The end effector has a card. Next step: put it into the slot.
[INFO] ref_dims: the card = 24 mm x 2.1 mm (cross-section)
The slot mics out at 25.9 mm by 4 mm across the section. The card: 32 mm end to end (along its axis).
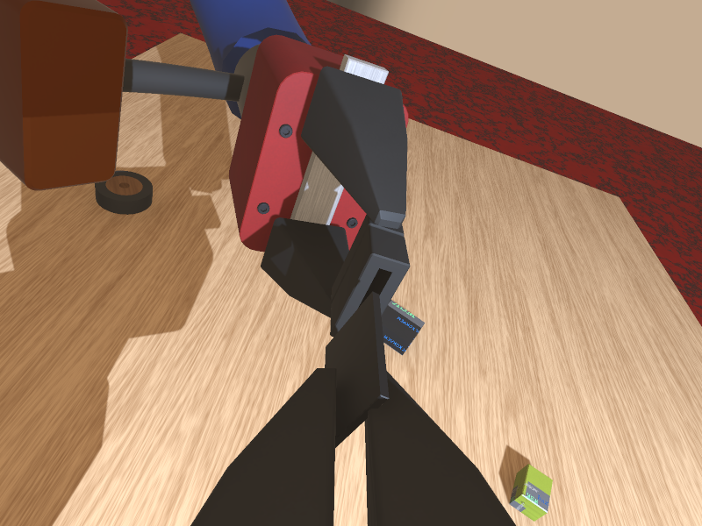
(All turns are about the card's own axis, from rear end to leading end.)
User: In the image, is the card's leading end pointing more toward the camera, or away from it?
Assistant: Away
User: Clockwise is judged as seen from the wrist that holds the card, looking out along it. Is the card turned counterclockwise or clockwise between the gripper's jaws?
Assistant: Clockwise
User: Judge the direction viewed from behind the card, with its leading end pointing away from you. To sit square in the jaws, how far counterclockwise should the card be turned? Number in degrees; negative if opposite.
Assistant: 30
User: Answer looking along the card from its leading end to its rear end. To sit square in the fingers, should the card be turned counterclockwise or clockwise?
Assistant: Clockwise
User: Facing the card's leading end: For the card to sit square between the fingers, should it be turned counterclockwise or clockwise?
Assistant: Clockwise
